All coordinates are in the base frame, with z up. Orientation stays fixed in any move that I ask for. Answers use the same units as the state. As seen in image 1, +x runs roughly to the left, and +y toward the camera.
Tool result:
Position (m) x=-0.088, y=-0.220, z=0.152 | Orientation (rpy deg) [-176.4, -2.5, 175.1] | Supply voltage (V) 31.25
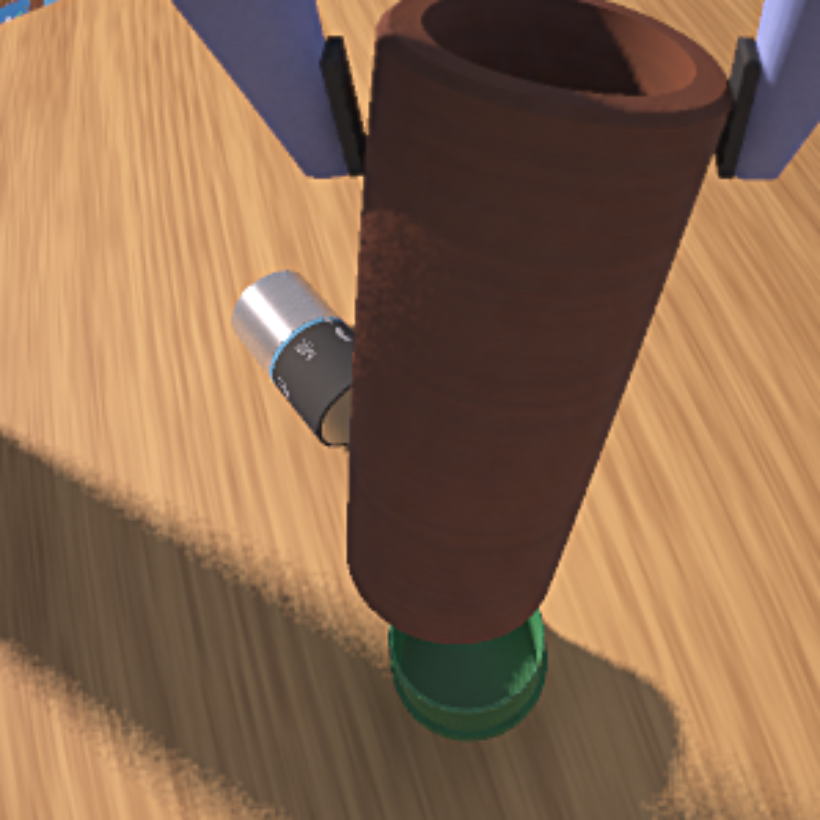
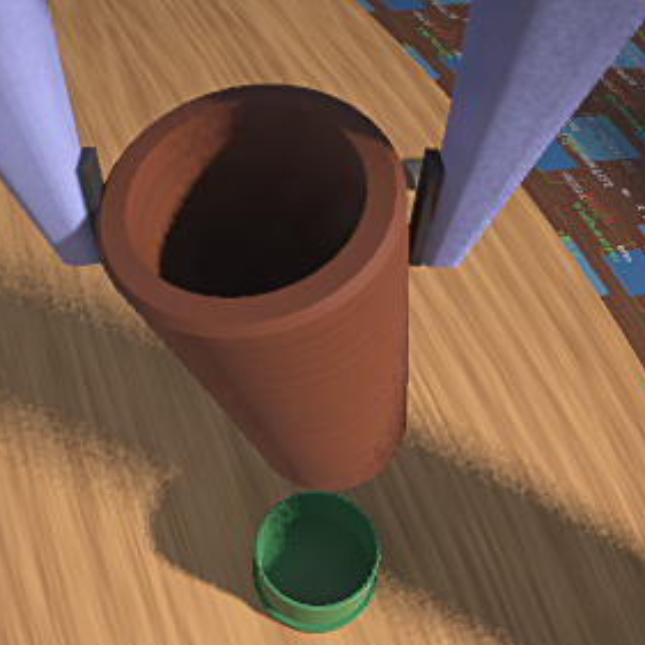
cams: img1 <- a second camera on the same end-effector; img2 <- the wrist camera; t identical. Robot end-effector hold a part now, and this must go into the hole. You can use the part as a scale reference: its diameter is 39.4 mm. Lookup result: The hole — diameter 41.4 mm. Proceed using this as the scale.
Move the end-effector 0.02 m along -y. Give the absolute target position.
x=-0.088, y=-0.240, z=0.152

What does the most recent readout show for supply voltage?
31.25 V

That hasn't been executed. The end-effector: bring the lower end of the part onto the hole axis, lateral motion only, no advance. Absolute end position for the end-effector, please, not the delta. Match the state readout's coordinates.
x=-0.089, y=-0.229, z=0.152
